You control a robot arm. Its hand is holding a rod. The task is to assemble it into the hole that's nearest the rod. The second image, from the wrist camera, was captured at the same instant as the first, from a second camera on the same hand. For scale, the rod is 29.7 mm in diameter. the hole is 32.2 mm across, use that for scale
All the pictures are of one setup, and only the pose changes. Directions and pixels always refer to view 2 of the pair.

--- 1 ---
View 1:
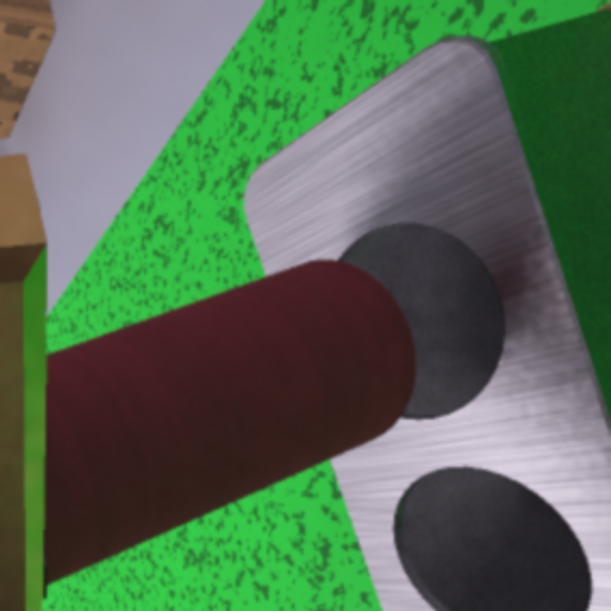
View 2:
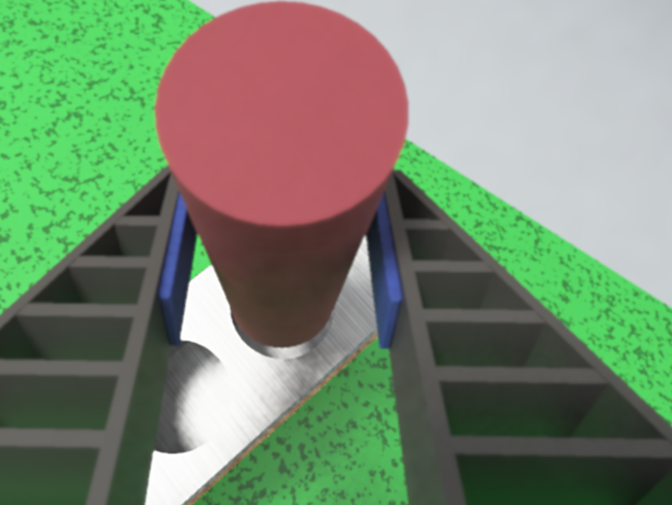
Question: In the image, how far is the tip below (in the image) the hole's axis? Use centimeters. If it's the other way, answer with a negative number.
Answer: 0.00
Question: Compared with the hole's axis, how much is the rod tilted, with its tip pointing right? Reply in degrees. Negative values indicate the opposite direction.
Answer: 0
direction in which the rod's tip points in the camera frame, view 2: [0.01, 0.34, 0.94]
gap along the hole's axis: 1.59 cm

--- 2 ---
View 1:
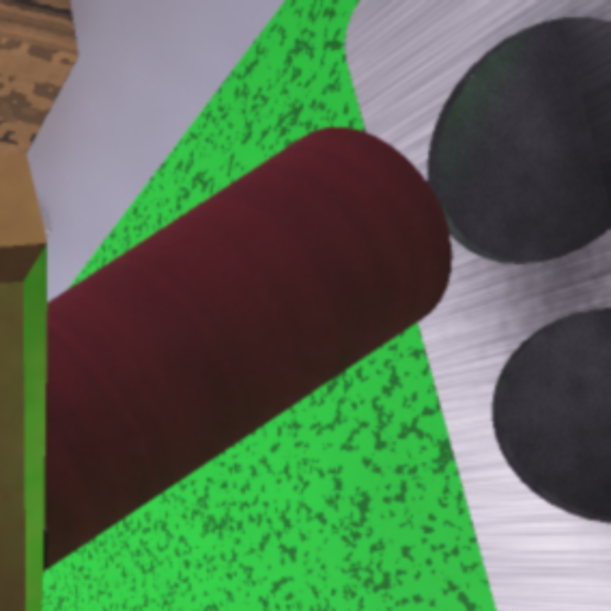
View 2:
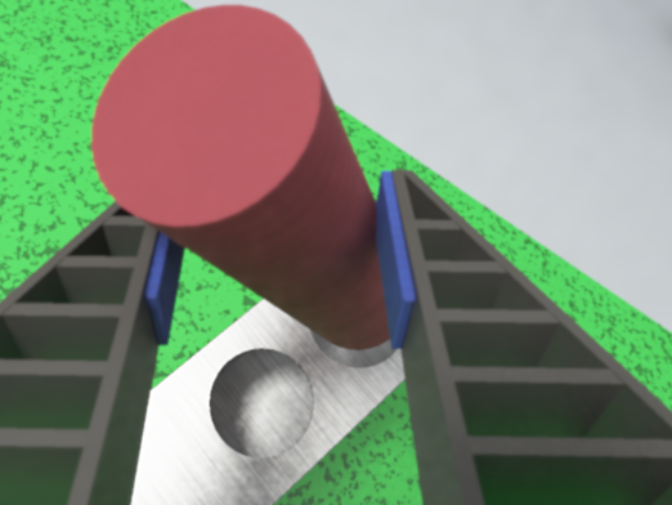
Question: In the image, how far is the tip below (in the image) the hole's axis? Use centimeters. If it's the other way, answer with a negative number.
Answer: +0.06
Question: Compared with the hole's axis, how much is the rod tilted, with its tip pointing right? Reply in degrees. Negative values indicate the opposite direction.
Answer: +21
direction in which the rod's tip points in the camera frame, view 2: [0.30, 0.34, 0.89]
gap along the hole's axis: 3.19 cm

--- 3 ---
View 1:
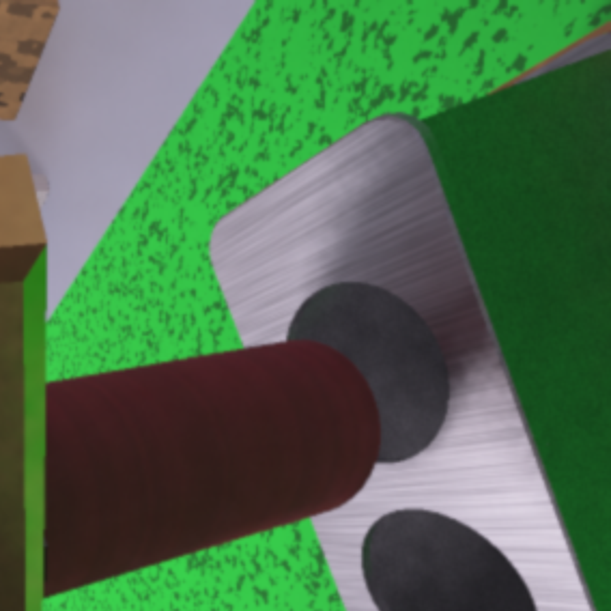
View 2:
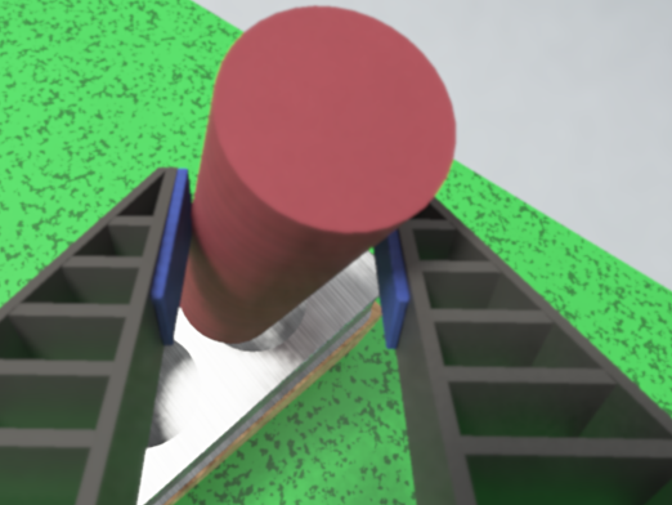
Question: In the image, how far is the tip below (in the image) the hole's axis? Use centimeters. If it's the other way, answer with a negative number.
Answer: +0.06
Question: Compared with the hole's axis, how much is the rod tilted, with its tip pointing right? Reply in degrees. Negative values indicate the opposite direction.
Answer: -14
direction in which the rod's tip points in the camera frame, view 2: [-0.19, 0.33, 0.93]
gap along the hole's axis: 1.27 cm

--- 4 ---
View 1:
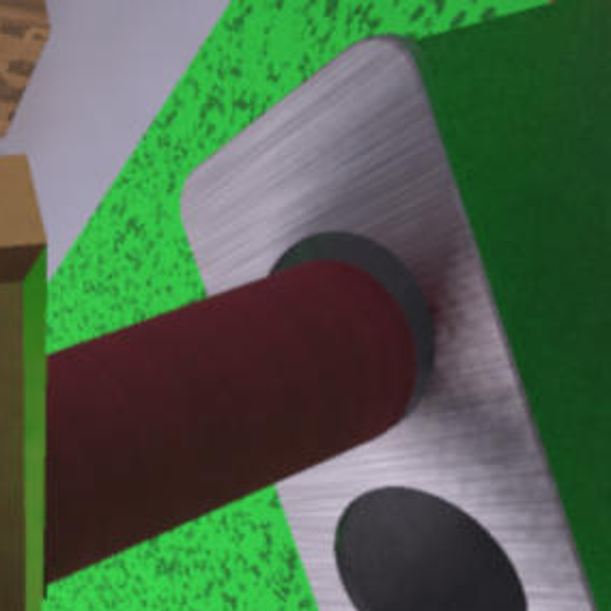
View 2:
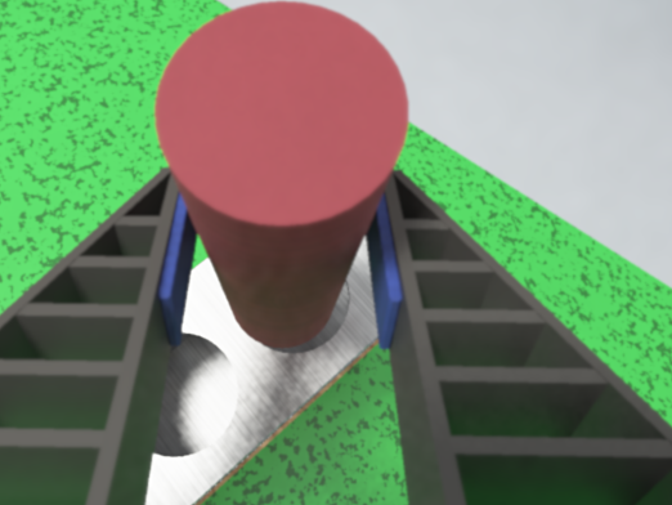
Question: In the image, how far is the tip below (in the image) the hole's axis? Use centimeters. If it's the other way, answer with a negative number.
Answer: -0.02
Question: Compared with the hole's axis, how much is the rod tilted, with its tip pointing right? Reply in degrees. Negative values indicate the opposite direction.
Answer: 0
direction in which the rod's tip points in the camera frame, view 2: [0.01, 0.34, 0.94]
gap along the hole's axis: 0.05 cm
